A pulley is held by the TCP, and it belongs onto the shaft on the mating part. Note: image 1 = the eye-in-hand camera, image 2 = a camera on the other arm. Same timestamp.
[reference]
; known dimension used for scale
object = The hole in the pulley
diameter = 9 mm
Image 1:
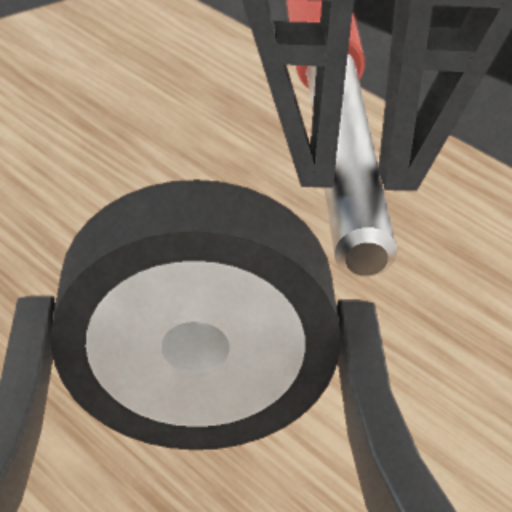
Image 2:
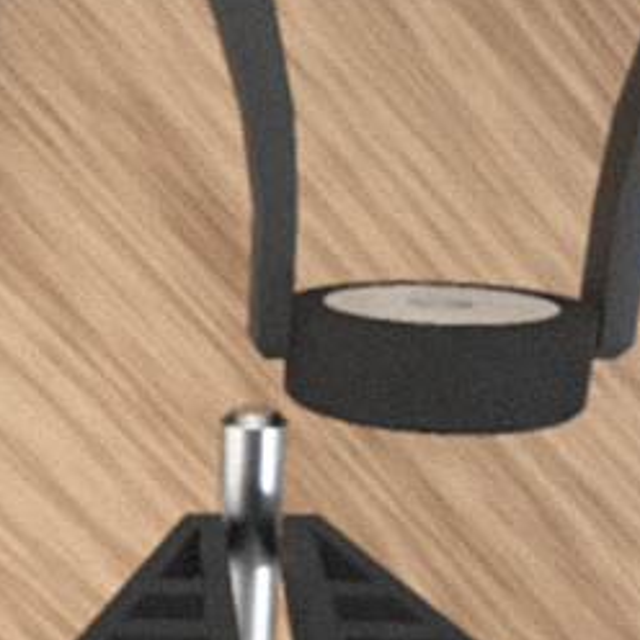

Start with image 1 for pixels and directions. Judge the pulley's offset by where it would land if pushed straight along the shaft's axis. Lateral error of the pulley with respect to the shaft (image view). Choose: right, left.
Left
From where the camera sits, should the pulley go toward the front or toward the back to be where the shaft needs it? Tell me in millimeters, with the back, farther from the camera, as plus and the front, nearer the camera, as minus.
-3 mm
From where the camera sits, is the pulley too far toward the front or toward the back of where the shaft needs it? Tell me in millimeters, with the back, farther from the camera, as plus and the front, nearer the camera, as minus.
+3 mm
